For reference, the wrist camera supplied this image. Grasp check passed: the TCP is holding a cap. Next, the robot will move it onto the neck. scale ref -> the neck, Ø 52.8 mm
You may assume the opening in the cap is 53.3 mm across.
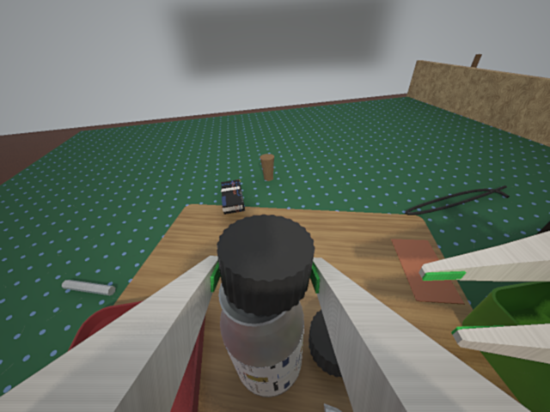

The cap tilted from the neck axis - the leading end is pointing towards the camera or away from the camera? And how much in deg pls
3.7 degrees towards
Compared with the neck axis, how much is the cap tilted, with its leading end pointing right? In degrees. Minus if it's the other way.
-5.7
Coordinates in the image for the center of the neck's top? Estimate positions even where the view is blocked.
(256, 286)
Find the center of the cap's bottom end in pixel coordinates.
(265, 276)
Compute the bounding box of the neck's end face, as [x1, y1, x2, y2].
[220, 258, 293, 323]
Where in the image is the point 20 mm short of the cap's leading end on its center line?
(265, 254)
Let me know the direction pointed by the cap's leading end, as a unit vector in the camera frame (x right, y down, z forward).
[-0.03, 0.83, 0.56]
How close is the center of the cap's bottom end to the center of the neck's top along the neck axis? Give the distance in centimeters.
1.12 cm
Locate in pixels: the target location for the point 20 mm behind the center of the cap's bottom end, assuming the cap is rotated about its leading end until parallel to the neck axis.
(262, 256)
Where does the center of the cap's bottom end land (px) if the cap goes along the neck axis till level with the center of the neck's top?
(266, 285)
